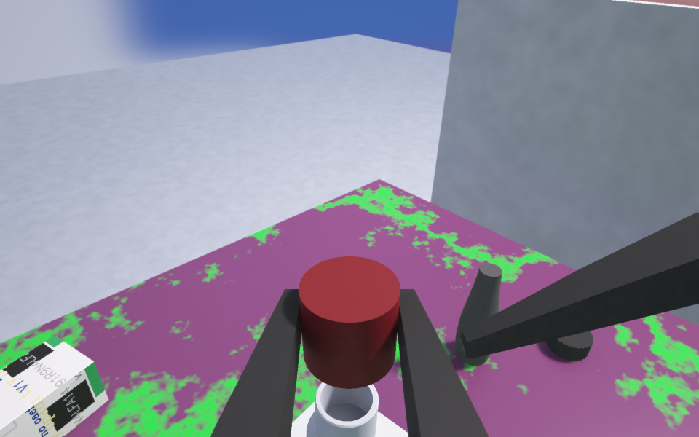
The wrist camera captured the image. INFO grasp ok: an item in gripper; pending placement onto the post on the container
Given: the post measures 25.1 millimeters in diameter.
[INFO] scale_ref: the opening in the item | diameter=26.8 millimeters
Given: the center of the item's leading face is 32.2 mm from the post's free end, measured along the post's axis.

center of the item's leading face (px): [349, 350]
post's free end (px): [346, 397]
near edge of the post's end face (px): [345, 425]
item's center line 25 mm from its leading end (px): [349, 295]
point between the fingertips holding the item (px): [349, 297]
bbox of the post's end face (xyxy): [316, 372, 377, 425]
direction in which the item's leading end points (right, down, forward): [0.00, 0.85, 0.52]
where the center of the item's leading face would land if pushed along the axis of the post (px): [347, 410]
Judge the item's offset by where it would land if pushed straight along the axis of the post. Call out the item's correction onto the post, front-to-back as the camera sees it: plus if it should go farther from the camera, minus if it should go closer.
+5.5 mm
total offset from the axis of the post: 5.5 mm
